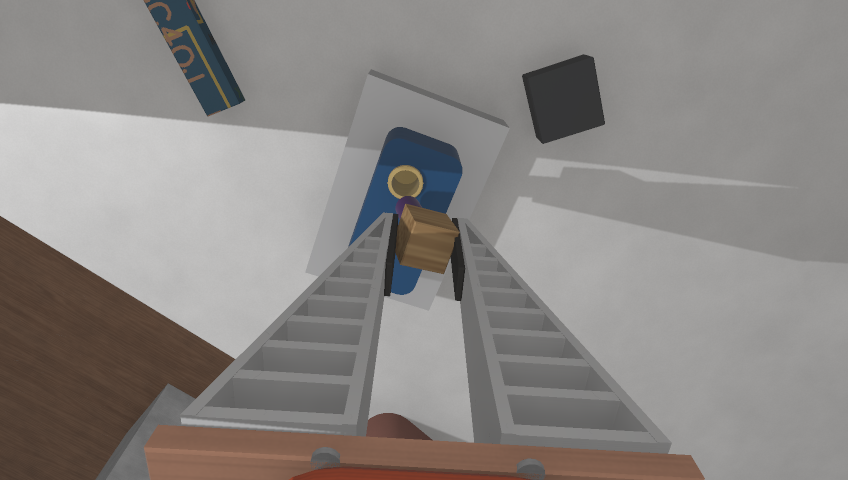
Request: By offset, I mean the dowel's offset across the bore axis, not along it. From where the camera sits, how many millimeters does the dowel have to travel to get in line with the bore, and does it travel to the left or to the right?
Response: 1 mm, to the left

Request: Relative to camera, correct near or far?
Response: Near

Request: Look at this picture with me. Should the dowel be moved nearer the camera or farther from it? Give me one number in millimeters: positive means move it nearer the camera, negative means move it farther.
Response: +8 mm

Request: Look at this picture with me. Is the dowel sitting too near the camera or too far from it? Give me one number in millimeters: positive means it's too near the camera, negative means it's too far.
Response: -8 mm

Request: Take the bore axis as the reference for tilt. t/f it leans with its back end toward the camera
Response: true

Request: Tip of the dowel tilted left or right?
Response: Left

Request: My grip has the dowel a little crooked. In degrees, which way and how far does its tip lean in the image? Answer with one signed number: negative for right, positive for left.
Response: 11°
